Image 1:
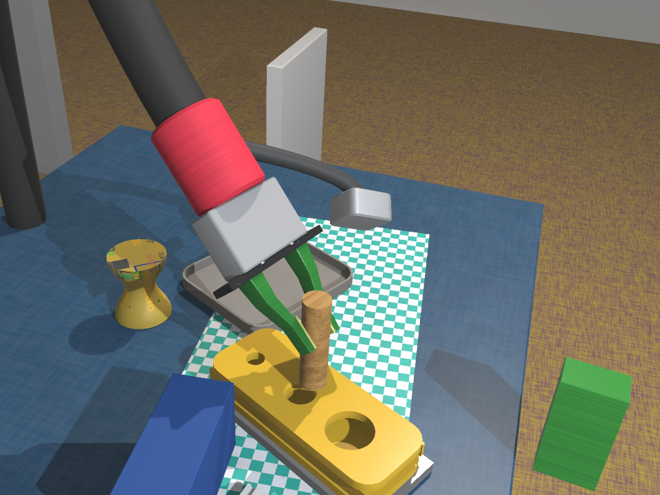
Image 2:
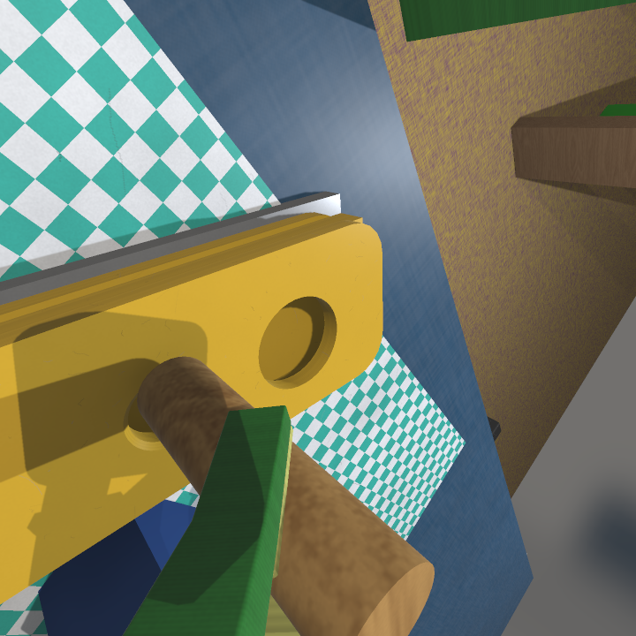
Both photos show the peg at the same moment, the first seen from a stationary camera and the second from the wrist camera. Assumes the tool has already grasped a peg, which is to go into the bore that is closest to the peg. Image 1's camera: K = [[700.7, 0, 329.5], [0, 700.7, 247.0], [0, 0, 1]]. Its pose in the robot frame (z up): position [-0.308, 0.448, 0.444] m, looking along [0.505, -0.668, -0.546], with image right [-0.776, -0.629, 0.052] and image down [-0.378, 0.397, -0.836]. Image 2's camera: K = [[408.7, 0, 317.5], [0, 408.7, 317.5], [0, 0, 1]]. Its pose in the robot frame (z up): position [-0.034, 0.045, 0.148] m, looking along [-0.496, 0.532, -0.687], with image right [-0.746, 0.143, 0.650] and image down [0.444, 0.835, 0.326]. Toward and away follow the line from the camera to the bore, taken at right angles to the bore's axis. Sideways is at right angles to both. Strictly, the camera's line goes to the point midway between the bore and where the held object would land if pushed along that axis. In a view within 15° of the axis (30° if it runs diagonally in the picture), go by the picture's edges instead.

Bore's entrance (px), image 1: (300, 392)
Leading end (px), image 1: (312, 380)
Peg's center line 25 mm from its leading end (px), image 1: (314, 357)
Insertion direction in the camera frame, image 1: [-0.05, 0.84, 0.55]
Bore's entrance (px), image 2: (167, 413)
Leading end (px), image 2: (176, 391)
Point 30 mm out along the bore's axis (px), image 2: (212, 467)
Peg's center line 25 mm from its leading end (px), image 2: (216, 435)
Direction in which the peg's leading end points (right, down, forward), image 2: [-0.65, -0.33, 0.69]
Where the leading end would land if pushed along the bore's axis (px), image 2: (166, 381)
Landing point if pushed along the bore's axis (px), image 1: (312, 387)
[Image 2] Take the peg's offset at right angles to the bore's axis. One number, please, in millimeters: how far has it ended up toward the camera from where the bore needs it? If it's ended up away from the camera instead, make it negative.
+9.9 mm
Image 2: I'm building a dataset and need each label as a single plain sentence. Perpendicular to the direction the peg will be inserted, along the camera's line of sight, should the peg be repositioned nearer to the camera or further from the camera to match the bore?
It should be repositioned further from the camera.
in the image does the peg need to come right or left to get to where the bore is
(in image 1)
left
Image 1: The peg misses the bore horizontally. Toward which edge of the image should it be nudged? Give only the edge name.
left
